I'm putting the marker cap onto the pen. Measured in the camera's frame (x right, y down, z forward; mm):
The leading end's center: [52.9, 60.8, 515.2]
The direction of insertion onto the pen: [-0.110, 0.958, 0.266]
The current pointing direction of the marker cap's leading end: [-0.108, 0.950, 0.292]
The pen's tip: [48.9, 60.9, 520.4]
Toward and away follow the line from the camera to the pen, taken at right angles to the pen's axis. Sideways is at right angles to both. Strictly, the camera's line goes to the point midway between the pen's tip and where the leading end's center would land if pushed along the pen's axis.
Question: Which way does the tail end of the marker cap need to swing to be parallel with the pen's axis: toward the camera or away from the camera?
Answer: Away

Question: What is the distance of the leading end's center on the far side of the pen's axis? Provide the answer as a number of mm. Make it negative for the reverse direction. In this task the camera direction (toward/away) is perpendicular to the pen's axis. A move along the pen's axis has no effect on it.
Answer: -4.3

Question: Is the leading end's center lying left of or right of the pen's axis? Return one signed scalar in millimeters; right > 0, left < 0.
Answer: 4.5
